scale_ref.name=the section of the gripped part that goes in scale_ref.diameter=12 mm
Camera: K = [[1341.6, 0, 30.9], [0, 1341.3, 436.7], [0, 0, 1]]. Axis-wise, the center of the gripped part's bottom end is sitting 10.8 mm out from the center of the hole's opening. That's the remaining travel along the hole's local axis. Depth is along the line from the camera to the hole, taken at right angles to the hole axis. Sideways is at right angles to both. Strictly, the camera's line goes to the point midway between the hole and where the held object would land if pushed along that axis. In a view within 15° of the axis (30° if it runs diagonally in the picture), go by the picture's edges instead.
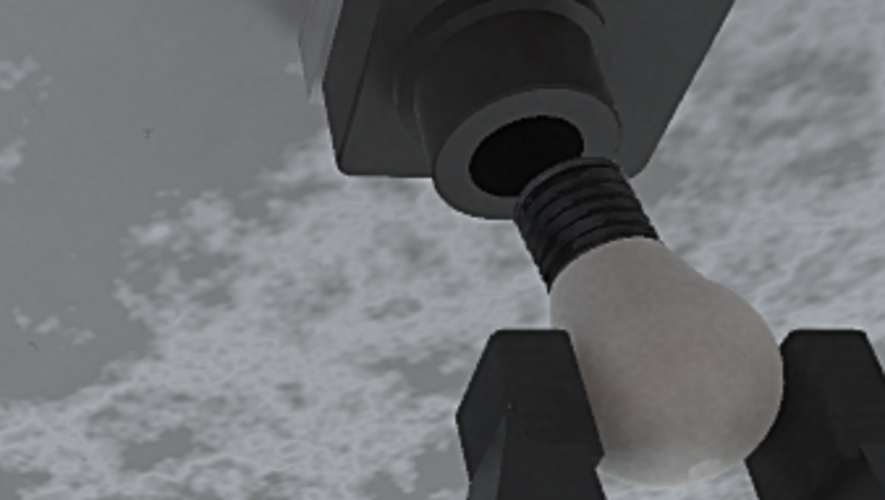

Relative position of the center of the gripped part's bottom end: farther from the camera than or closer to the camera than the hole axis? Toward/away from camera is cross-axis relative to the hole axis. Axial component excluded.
closer
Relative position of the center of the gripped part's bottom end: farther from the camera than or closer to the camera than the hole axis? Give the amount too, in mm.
3.9 mm closer
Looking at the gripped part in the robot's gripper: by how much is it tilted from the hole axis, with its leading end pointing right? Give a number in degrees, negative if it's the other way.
-6.5
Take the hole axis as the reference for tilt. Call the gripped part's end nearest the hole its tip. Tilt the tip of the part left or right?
Right
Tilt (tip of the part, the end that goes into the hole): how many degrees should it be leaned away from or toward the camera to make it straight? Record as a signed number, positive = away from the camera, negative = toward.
3.6°
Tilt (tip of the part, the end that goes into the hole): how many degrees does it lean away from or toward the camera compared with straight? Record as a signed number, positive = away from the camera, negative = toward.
-3.6°
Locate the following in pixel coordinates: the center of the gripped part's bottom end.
[567, 194]
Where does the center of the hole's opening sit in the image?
[525, 157]
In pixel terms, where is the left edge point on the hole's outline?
[470, 177]
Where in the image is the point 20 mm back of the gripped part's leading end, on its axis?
[640, 339]
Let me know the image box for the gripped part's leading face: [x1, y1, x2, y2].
[513, 154, 622, 232]
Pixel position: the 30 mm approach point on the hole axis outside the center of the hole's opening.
[588, 365]
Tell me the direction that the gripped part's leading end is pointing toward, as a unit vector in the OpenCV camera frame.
[-0.13, -0.81, 0.57]
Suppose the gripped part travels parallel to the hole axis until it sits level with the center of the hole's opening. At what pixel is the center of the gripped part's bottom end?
[545, 125]
